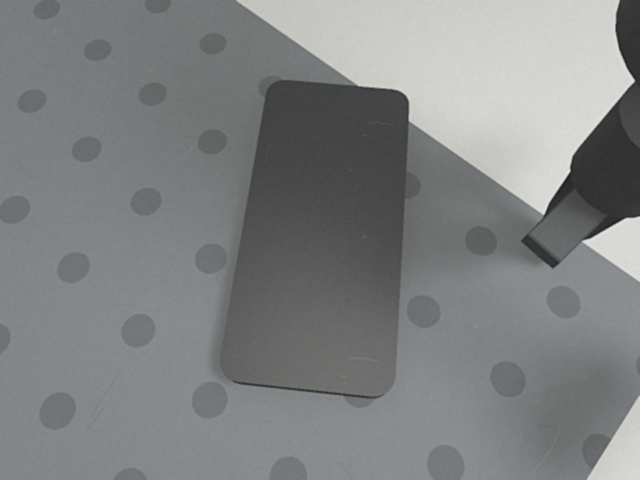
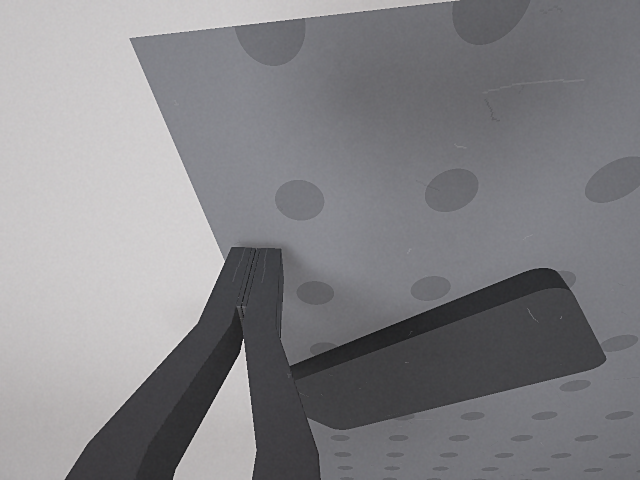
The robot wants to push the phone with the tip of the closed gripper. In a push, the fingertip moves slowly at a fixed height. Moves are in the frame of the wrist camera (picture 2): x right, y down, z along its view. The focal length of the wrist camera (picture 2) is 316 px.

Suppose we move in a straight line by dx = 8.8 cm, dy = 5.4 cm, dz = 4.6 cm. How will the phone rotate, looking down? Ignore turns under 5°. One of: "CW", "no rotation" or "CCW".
CW
